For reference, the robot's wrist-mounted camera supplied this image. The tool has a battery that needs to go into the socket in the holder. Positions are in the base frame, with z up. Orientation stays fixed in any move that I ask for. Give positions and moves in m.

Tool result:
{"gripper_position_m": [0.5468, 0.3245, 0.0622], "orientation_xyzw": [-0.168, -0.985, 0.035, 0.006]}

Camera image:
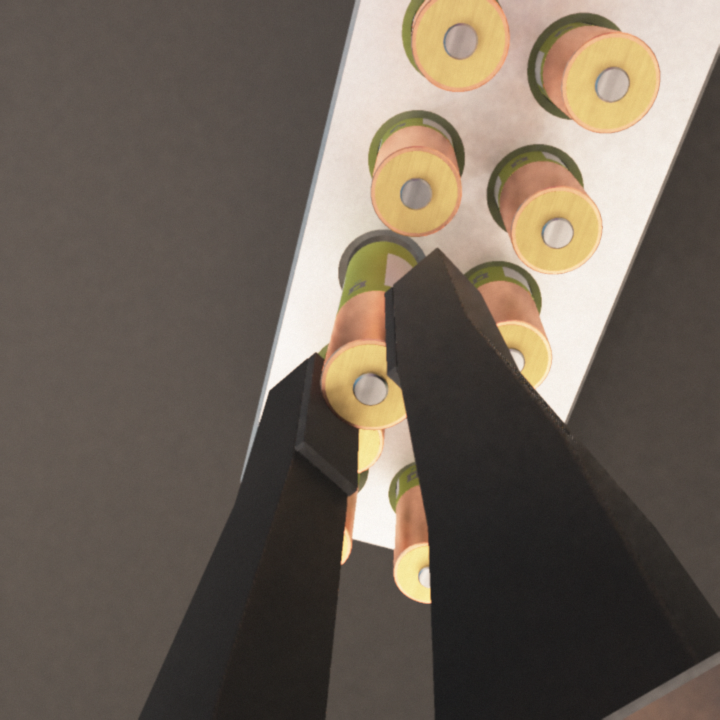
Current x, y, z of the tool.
[0.5468, 0.3245, 0.0622]
